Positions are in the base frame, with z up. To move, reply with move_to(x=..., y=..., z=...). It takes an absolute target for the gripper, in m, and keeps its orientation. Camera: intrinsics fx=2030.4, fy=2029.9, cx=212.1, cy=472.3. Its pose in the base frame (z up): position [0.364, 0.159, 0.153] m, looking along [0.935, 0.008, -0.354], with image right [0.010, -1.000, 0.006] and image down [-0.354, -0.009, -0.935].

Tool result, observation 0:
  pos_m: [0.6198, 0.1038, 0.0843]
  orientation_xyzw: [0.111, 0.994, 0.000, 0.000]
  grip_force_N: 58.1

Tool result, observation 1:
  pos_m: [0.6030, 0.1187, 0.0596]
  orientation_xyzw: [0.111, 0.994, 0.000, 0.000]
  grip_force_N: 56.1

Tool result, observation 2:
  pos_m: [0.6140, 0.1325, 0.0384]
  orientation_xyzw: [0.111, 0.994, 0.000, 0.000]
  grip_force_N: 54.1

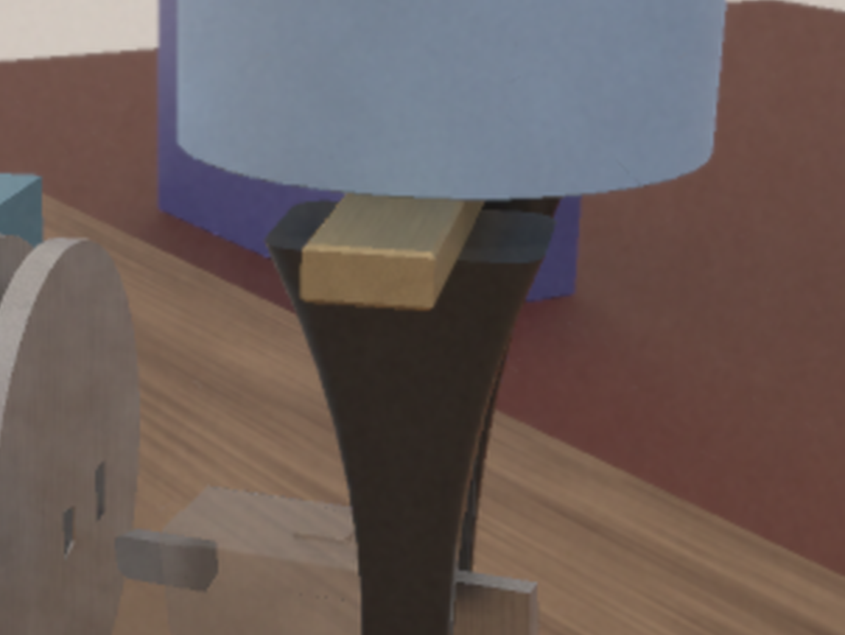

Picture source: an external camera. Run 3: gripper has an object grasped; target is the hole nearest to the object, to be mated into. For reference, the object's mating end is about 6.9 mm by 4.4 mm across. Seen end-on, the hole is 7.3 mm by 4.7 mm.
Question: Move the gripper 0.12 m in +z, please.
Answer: move_to(x=0.6140, y=0.1325, z=0.1584)
